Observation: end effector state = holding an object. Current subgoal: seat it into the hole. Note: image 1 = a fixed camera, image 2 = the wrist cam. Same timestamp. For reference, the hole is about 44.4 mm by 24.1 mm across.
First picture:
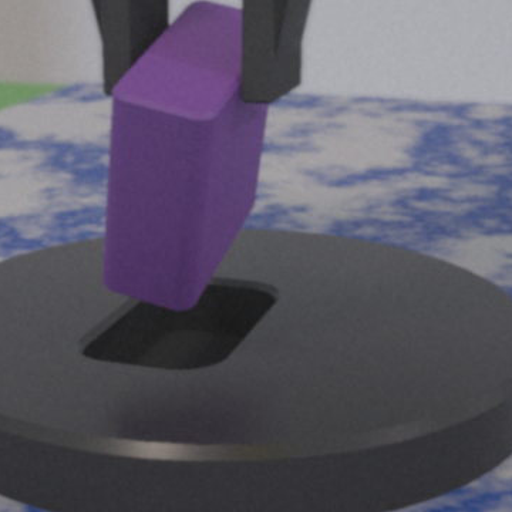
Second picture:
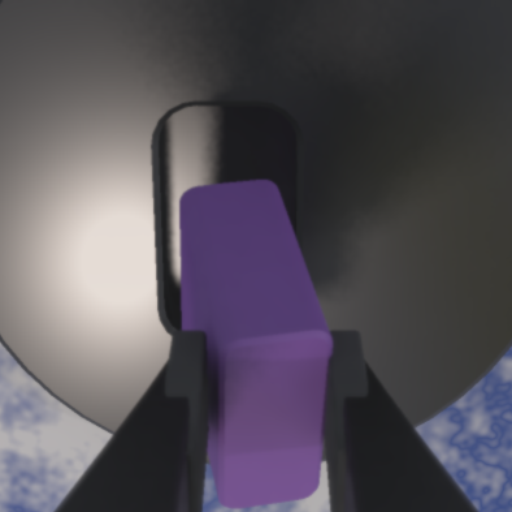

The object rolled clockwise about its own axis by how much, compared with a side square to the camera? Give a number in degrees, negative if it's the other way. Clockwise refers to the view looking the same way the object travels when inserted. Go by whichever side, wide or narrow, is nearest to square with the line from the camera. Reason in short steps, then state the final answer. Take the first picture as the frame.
Across its leading end, its midline runs from [142, 231] to [221, 254]
Square to the camera, that would run from [139, 238] to [224, 247]
So it's rolled about 17° clockwise
So: +17
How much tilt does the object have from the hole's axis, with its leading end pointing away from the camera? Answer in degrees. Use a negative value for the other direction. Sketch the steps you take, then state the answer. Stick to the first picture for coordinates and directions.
If it were straight, the object would be seen about 73° from end-on
It's seen about 53° from end-on
Its back end leans 73 - 53 = 20° toward the camera, so its leading end points away from the camera
So: +20
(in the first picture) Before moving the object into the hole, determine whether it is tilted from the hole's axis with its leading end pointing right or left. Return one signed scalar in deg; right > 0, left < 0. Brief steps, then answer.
Leading end at [181, 243]
30 mm back along its center line: [197, 90]
If it were straight, that would be at [179, 68]
The difference has a component of 17.4 px right
At about 6.21 px/mm, that's 17.4 / 6.21 = 2.8 mm
Its back end leans asin(2.8 / 30) = 5° that way, so its leading end points left
So: -5
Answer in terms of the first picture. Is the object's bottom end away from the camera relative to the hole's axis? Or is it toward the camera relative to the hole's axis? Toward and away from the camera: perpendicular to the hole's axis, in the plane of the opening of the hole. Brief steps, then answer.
The first picture: leading end at [181, 243], hole at [184, 317]
The second picture: leading end at [227, 268], hole at [228, 230]
Let g be the gap along the axis, d the offset away from the first picture's camera, and s the offset to the right in the first picture
s ≈ -0.3 mm
In the first picture it looks 12.8 mm out along the axis: 0.94 g + 0.34 d = 12.8
In the second picture it looks 6.3 mm out along the axis: 0.37 g - 0.84 d - 0.39 s = 6.3
Solving: g = 14.0 mm, d = -1.2 mm
So: toward
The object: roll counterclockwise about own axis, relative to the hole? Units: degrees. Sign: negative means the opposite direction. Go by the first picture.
0
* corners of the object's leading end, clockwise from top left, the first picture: [178, 181], [253, 202], [186, 314], [102, 288]
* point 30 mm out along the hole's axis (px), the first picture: [182, 150]
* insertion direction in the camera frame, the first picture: [0.01, 0.95, 0.31]
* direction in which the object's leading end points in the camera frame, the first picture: [-0.09, 0.79, 0.61]
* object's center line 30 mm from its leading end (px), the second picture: [264, 396]
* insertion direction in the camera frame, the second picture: [0.00, -0.46, 0.89]
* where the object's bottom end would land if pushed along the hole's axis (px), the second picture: [229, 237]
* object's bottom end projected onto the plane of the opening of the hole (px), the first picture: [182, 319]
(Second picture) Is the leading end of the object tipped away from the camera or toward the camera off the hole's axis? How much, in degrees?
toward, 16°
